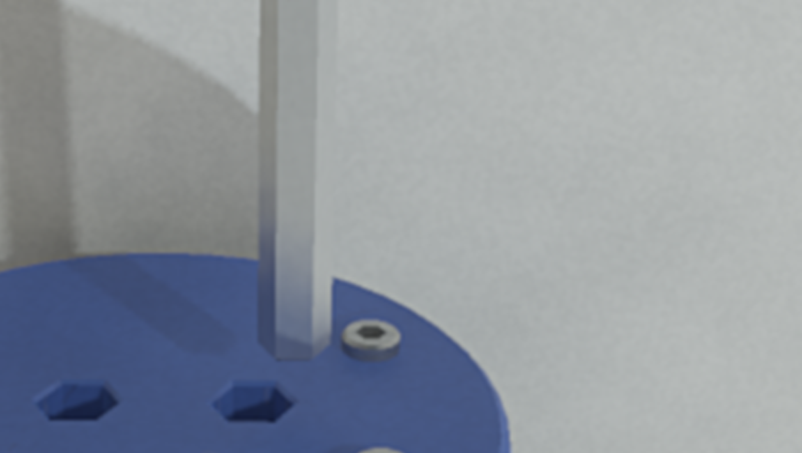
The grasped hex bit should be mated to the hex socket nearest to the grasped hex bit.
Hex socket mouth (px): (252, 400)
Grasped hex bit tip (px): (293, 347)
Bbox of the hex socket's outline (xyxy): [213, 382, 292, 420]
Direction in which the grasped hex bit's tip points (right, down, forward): [-0.02, 0.94, 0.34]
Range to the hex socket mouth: 12.1 cm
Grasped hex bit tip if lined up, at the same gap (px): (252, 346)
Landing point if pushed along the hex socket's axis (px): (293, 401)
